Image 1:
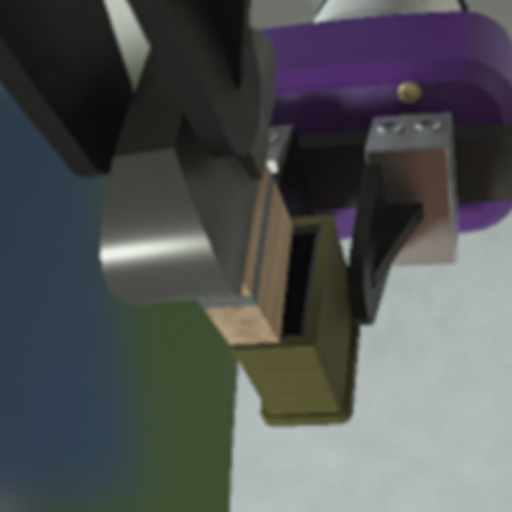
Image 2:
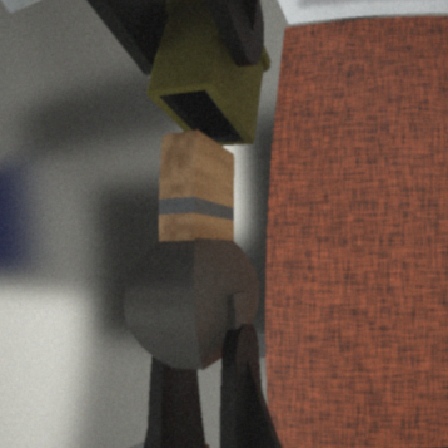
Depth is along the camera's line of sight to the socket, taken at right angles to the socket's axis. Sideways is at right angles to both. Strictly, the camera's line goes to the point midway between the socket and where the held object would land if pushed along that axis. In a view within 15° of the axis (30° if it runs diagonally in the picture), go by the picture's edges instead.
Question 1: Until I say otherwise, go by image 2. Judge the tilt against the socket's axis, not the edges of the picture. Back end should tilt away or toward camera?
toward

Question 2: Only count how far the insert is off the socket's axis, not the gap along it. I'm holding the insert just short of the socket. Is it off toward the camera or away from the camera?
It's off away from the camera.

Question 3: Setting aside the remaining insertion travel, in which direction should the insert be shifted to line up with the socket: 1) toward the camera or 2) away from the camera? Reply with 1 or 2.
1

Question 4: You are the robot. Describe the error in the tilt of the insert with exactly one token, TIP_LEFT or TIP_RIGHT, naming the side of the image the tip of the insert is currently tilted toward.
TIP_LEFT

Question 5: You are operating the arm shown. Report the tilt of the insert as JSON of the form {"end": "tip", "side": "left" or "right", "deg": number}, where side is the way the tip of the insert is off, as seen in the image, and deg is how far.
{"end": "tip", "side": "left", "deg": 5}

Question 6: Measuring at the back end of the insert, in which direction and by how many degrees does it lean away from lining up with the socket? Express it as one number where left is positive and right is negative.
-5°
